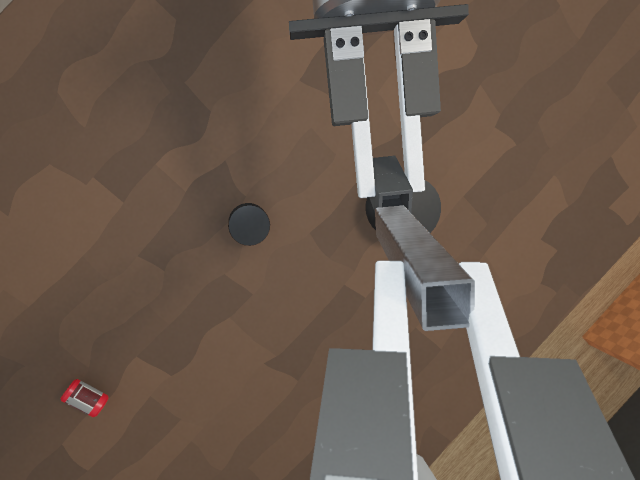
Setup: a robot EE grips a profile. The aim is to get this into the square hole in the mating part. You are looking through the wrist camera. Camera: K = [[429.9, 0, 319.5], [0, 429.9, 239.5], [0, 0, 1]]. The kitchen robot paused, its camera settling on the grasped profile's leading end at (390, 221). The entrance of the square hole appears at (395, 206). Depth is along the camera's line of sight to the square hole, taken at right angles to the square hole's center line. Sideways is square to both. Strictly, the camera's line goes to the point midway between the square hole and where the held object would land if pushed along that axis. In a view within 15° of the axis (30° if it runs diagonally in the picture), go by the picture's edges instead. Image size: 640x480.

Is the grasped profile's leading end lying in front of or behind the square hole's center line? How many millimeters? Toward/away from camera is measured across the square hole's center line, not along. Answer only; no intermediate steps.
In front, 15.4 mm

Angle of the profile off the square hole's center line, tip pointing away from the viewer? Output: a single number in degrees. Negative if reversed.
20

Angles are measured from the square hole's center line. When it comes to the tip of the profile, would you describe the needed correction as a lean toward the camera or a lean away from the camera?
Toward
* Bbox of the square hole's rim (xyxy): [381, 193, 409, 218]
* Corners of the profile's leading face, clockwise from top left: (374, 207), (405, 205), (405, 234), (376, 236)
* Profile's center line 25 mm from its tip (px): (400, 235)
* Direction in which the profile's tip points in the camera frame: [-0.01, -0.29, 0.96]
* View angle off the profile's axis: 17°
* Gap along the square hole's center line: 31.6 mm
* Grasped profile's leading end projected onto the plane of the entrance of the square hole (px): (377, 189)
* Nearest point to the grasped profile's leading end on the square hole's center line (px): (409, 238)
